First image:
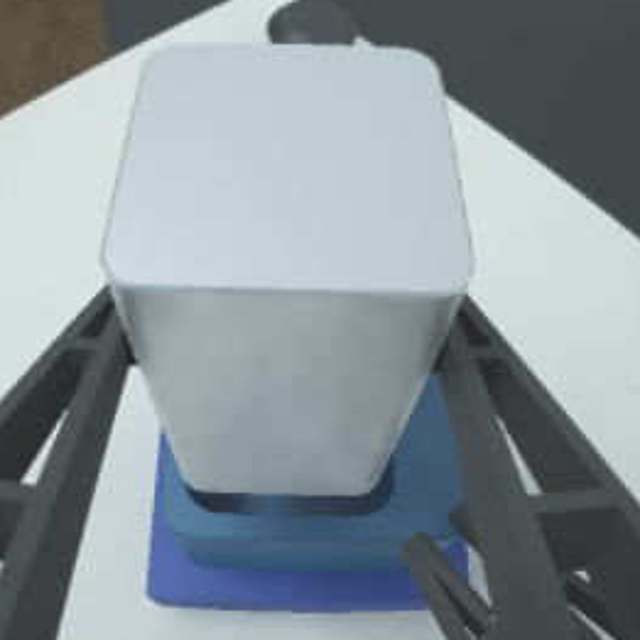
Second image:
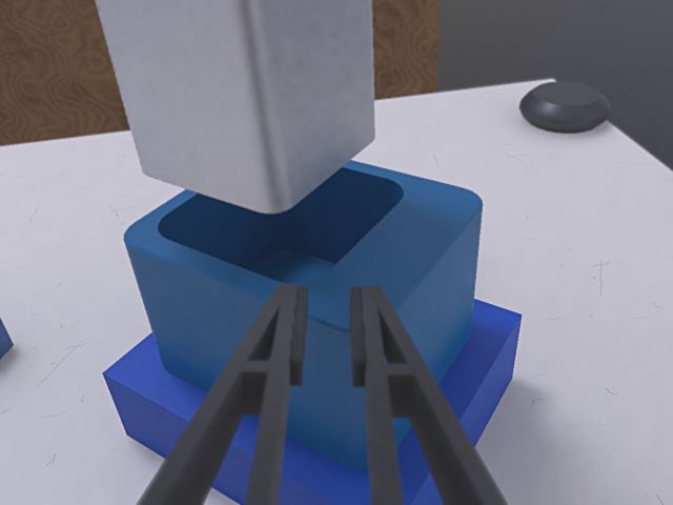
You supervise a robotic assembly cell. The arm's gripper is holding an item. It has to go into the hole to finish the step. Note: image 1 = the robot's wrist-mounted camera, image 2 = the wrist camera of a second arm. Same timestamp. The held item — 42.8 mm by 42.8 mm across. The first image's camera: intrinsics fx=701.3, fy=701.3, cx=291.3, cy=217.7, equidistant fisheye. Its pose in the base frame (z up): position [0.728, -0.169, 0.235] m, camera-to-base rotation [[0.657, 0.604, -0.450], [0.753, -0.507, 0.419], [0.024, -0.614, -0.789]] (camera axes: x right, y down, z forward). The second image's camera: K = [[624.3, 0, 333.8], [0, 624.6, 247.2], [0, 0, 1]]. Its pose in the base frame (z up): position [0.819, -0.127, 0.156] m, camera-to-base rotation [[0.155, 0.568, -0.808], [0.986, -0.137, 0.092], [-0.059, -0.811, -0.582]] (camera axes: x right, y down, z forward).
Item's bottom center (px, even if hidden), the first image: (282, 403)
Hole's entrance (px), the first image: (290, 418)
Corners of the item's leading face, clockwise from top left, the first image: (196, 320), (370, 324), (378, 493), (182, 488)
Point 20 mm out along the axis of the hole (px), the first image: (292, 385)
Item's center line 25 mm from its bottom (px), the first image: (283, 354)
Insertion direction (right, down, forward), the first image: [-0.02, 0.61, 0.79]
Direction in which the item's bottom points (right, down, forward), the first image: [-0.02, 0.61, 0.79]
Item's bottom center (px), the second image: (261, 153)
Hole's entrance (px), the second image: (283, 207)
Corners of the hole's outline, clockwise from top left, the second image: (142, 229), (266, 147), (415, 185), (307, 292)
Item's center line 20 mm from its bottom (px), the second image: (249, 72)
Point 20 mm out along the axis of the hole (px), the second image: (274, 135)
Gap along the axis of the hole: 16.0 mm
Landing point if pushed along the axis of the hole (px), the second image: (269, 210)
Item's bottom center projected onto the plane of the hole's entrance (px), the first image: (281, 428)

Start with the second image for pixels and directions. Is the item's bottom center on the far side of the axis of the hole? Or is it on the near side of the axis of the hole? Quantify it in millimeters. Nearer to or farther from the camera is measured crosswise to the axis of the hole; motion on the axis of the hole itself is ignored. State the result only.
0.7 mm to the near side
